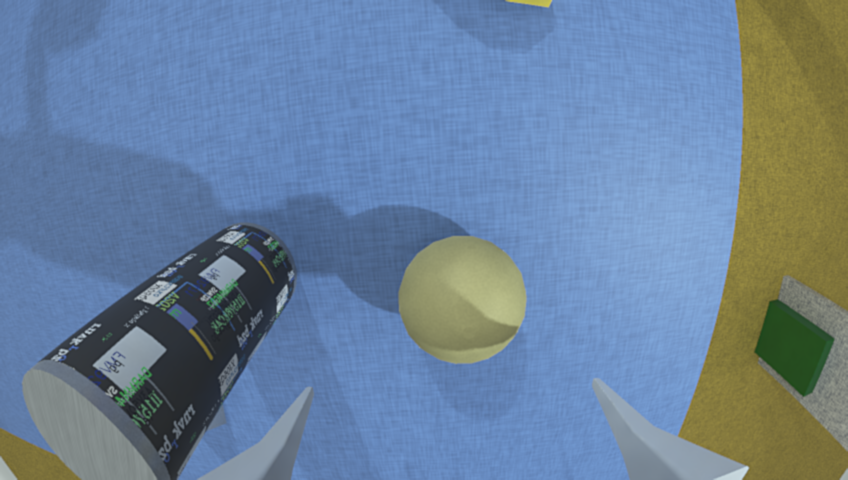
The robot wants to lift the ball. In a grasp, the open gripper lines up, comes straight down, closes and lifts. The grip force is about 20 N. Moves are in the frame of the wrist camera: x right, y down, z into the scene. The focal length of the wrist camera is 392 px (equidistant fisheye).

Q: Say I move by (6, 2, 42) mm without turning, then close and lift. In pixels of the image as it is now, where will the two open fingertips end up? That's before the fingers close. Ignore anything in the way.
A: (350, 361) and (568, 354)

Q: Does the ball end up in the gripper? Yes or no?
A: No
